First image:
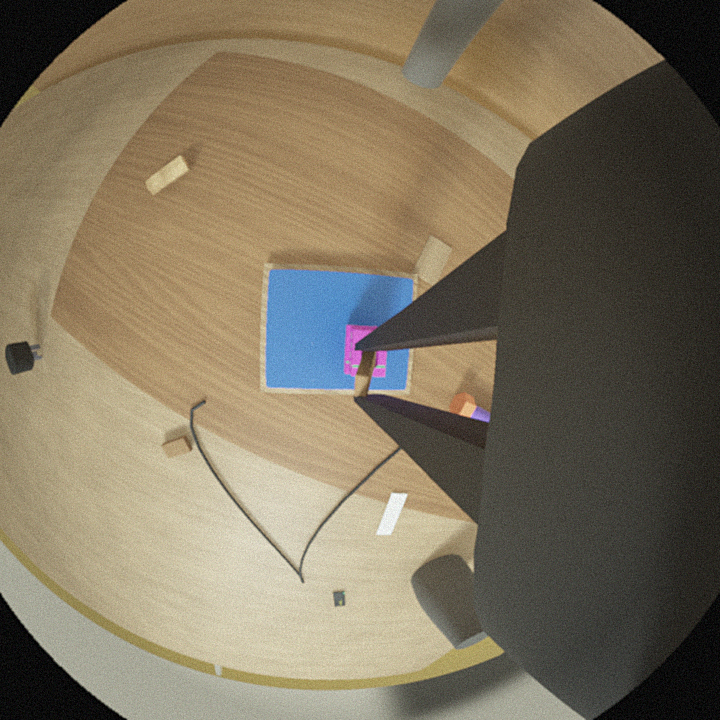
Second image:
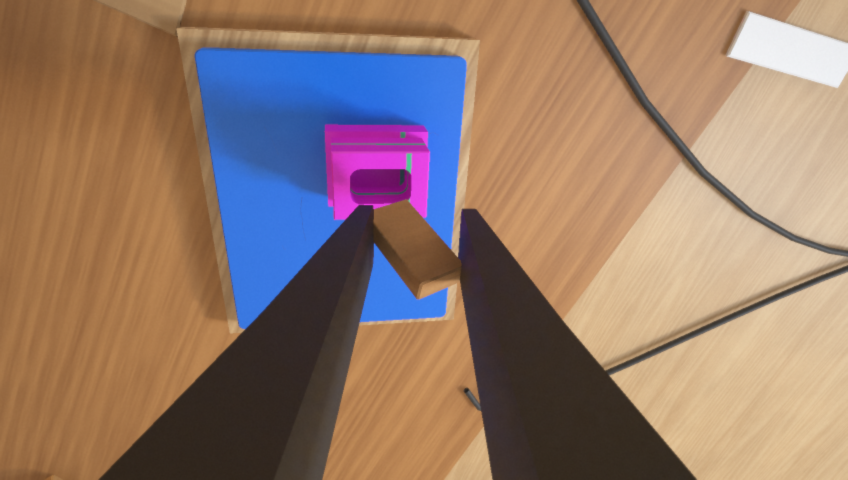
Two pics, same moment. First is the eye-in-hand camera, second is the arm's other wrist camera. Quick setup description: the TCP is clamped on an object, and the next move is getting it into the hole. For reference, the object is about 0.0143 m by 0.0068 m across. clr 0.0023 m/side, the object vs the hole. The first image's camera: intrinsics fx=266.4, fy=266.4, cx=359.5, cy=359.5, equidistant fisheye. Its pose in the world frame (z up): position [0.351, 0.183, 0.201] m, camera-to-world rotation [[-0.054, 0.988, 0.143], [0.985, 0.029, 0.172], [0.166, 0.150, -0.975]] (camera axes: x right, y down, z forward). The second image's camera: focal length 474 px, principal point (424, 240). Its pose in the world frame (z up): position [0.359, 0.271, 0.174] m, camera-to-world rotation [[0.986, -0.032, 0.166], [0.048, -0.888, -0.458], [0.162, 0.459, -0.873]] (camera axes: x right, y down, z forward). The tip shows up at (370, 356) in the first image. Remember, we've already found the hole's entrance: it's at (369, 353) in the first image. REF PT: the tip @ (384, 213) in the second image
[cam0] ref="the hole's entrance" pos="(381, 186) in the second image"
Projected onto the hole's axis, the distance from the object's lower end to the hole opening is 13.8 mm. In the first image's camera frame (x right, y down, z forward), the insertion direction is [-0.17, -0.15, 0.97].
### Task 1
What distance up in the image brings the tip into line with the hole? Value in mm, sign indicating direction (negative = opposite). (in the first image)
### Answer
0
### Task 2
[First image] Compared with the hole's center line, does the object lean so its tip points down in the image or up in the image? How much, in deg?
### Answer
up, 25°
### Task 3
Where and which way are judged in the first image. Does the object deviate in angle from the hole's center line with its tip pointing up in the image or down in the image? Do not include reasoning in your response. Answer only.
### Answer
up
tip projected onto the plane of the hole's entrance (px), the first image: (365, 353)
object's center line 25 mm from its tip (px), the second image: (433, 273)
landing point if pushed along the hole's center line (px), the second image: (380, 194)
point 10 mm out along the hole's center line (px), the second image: (383, 199)
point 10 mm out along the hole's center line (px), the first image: (373, 355)
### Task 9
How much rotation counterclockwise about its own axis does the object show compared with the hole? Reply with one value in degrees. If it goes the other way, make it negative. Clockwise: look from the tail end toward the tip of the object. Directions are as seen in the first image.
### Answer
0
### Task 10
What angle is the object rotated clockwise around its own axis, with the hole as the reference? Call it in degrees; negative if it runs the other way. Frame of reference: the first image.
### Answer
0
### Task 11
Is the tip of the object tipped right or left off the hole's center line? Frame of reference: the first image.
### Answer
right
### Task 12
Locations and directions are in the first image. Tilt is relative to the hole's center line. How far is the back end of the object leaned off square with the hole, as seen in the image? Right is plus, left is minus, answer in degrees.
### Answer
-19°
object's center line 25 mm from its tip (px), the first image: (362, 382)
